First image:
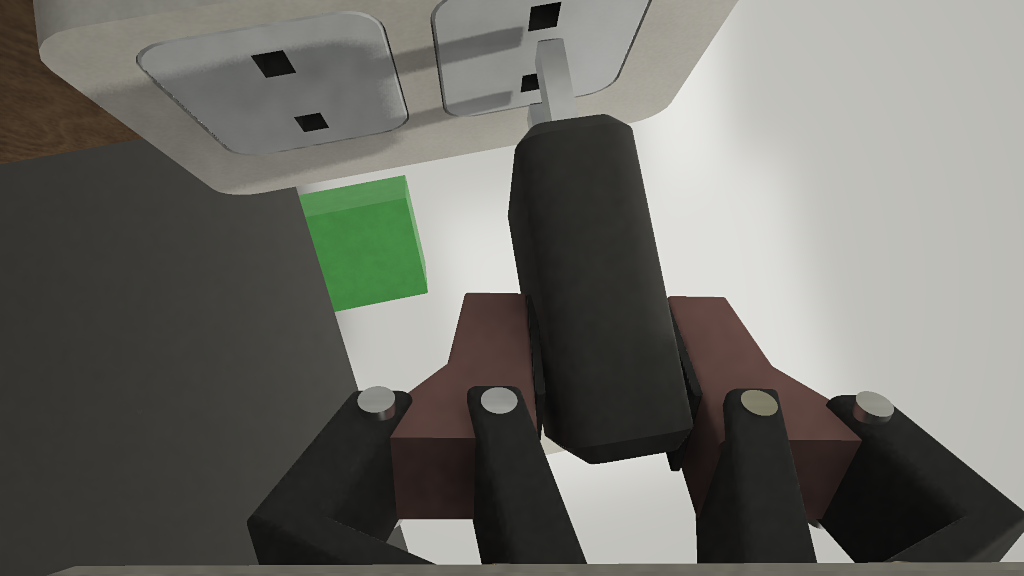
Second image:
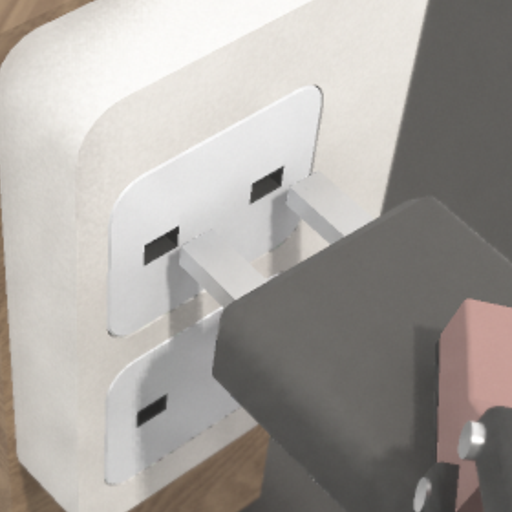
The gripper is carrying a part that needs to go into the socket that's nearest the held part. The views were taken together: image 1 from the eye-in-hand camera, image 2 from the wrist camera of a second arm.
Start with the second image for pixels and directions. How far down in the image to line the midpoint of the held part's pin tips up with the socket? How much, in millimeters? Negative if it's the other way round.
+3.4

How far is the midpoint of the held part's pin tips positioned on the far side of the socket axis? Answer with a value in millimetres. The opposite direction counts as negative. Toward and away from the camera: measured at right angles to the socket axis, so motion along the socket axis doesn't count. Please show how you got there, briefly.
The second image: tip at (248, 214), socket at (215, 214)
The first image: tip at (542, 81), socket at (538, 52)
Let g be the gap along the axis, d the offset away from the second image's camera, and s the offset downward in the second image
s ≈ -3.4 mm
In the second image it looks 3.9 mm out along the axis: 0.86 g + 0.51 d = 3.9
In the first image it looks -0.5 mm across the axis (right is positive): -0.9 d - 0.43 s = -0.5
Solving: g = 3.2 mm, d = 2.2 mm
=> +2.2

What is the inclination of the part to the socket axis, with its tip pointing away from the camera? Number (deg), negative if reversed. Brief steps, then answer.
Tip at (248, 214)
30 mm back along its center line: (379, 336)
If it were straight, that would be at (384, 328)
The difference has a component of 1.8 px away from the camera
At about 2.6 px/mm, that's 1.8 / 2.6 = 0.7 mm
Its rear end leans asin(0.7 / 30) = 1° that way, so its tip points toward the camera
=> -1

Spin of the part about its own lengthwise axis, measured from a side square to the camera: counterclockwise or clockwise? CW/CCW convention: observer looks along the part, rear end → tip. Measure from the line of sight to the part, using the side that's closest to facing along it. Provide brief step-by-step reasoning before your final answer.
Across its tip, its midline runs from (177, 253) to (315, 177)
Square to the camera, that would run from (186, 281) to (310, 146)
So it's rolled about 36° clockwise
=> clockwise

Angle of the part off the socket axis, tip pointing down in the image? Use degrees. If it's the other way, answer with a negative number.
-3
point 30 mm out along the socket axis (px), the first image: (577, 221)
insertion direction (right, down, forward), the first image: [-0.21, -0.97, 0.14]
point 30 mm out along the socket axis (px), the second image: (349, 328)
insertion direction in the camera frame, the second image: [-0.63, -0.62, 0.46]
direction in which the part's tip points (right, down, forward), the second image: [-0.61, -0.66, 0.43]
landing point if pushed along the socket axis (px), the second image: (234, 202)
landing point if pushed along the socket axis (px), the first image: (538, 63)
